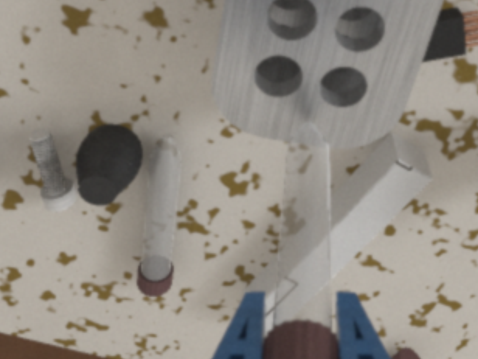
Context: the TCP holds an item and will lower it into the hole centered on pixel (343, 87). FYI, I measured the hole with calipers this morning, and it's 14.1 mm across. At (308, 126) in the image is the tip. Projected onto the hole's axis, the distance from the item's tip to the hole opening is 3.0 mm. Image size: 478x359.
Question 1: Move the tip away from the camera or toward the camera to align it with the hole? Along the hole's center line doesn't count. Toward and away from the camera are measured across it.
Toward
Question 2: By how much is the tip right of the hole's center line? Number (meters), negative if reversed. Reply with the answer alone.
-0.0113
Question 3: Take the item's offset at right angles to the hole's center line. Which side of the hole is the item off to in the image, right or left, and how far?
Left, 11.3 mm
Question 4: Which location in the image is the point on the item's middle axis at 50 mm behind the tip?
(304, 261)
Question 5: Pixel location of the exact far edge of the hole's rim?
(345, 107)
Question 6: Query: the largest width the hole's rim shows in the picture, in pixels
48 px
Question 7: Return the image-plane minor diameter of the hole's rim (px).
40 px
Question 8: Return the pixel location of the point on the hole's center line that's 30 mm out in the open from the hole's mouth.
(353, 153)
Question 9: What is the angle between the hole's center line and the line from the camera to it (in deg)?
33°
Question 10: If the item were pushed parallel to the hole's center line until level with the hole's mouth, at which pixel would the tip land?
(308, 120)
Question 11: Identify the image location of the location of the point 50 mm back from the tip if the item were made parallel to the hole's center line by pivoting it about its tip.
(317, 259)
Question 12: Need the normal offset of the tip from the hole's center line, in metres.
0.0152 m
